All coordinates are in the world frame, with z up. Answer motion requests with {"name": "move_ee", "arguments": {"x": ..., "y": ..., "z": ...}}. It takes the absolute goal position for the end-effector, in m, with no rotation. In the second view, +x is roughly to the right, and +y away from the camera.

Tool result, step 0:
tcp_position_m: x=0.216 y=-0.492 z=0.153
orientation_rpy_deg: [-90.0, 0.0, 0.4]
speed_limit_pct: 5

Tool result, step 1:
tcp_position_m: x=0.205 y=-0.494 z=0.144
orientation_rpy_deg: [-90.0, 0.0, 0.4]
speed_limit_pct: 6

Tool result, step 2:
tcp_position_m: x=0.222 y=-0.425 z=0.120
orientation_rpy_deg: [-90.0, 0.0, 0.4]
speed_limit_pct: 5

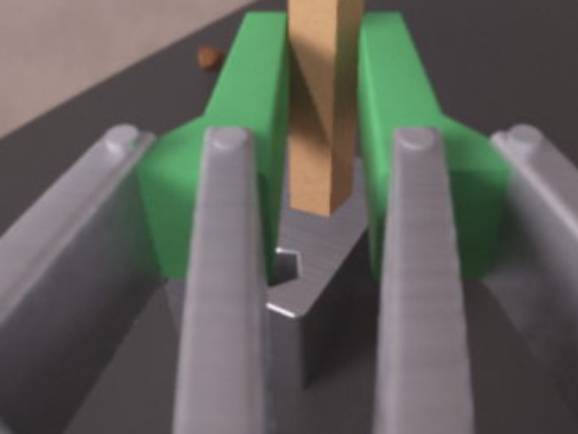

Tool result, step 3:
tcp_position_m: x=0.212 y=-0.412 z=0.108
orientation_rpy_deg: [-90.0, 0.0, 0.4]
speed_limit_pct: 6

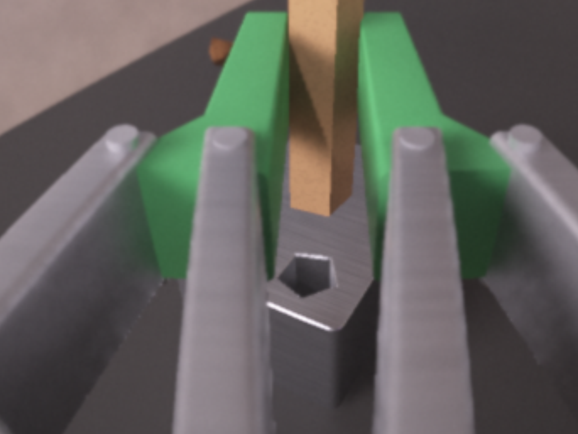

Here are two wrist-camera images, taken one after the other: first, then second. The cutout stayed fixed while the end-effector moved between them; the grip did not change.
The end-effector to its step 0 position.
{"name": "move_ee", "arguments": {"x": 0.216, "y": -0.492, "z": 0.153}}
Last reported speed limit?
6%
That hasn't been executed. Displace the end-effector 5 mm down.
{"name": "move_ee", "arguments": {"x": 0.212, "y": -0.412, "z": 0.103}}
